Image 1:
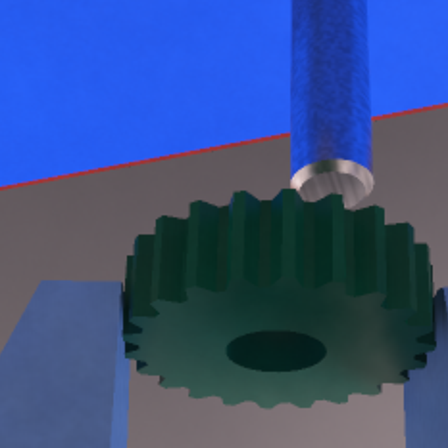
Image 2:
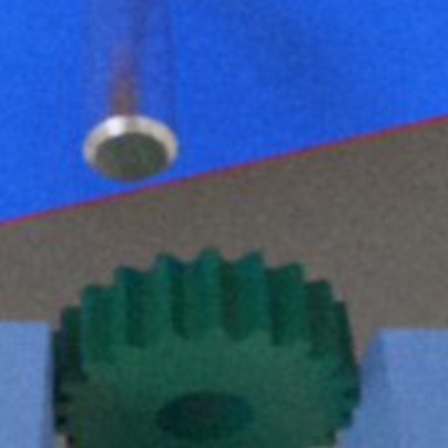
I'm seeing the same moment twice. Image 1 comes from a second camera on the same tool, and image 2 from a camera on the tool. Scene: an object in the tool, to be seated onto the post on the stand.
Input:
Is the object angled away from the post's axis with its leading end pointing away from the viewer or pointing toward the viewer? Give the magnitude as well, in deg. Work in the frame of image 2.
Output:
Away, 3°
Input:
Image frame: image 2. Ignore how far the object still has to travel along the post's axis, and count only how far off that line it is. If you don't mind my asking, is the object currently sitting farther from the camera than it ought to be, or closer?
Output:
farther
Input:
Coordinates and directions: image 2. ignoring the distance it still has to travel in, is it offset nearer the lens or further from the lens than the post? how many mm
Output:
further from the lens, 7.5 mm
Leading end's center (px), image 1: (276, 273)
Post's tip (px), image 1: (331, 192)
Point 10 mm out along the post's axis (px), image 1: (333, 282)
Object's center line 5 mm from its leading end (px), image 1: (276, 327)
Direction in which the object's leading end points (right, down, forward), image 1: [0.05, -0.93, 0.36]
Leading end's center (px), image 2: (199, 343)
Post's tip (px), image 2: (130, 157)
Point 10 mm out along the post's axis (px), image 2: (133, 256)
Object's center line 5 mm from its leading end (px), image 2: (203, 394)
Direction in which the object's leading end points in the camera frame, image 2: [-0.01, -0.88, 0.47]
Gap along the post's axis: 13.8 mm
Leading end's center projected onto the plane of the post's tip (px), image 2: (192, 211)
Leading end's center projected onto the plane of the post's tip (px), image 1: (278, 141)
